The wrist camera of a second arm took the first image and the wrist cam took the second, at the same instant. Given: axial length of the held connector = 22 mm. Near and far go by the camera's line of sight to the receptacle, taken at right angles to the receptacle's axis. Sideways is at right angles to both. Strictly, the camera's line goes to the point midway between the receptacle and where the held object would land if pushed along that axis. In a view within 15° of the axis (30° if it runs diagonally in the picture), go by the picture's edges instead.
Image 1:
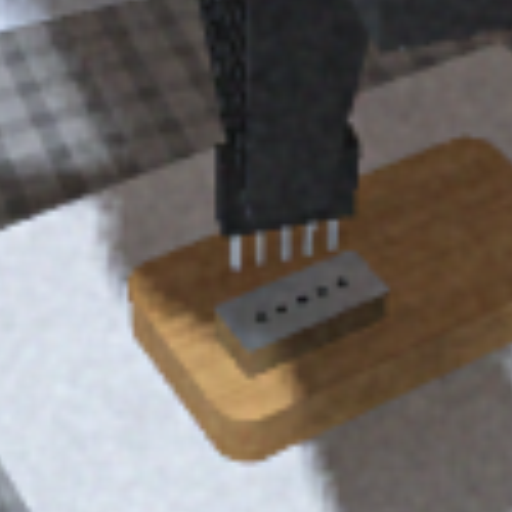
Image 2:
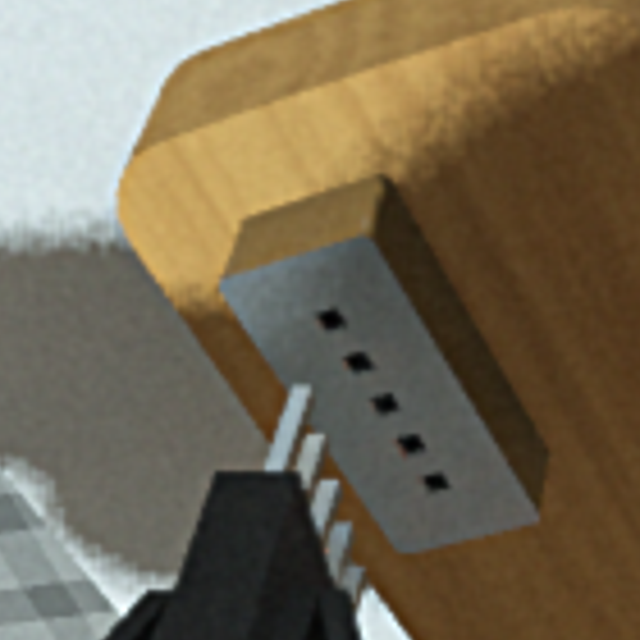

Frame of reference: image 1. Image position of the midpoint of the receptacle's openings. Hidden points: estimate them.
[302, 298]
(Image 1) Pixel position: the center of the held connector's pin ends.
[283, 257]
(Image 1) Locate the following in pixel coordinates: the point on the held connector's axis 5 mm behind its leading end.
[284, 232]
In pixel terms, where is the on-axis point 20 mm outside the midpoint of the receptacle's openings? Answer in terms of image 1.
[306, 197]
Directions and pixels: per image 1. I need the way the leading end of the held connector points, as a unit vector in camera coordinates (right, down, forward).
[-0.01, 0.63, 0.77]
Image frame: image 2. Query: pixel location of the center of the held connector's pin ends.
[331, 486]
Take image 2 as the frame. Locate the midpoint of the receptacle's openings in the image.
[384, 406]
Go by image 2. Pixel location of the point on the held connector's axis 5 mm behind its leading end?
[311, 552]
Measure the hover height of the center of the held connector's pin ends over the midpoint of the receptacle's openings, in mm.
10 mm
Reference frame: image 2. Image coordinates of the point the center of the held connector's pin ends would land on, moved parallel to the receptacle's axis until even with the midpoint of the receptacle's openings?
[362, 366]
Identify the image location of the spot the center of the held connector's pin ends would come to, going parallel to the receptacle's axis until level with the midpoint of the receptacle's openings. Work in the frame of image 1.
[282, 306]
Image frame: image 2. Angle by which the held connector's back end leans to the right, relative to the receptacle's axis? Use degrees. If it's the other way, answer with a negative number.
-2
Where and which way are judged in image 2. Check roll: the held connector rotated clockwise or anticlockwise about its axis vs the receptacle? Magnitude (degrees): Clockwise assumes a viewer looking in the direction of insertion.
Clockwise, 16 degrees
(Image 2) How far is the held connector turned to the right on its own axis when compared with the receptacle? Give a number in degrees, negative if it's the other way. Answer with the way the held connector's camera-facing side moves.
16
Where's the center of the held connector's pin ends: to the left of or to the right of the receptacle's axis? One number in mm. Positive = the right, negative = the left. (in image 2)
-2
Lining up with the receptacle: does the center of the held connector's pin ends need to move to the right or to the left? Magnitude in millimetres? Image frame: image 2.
Right, 2 mm
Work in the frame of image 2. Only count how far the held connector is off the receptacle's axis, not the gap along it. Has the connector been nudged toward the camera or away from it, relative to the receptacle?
Toward it
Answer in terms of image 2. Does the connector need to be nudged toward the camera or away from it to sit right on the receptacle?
Away from it
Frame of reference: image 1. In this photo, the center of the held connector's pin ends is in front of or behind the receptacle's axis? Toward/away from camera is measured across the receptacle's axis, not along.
In front
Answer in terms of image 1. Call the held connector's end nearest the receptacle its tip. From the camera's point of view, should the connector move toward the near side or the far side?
Toward the far side.
